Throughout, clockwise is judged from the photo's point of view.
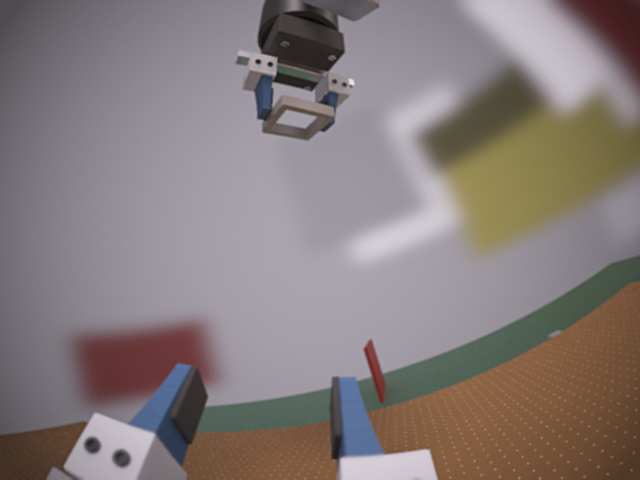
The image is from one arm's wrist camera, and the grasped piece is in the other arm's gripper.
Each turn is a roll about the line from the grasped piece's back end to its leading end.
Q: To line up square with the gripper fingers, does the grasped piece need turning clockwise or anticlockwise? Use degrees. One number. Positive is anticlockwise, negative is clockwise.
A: 4.1
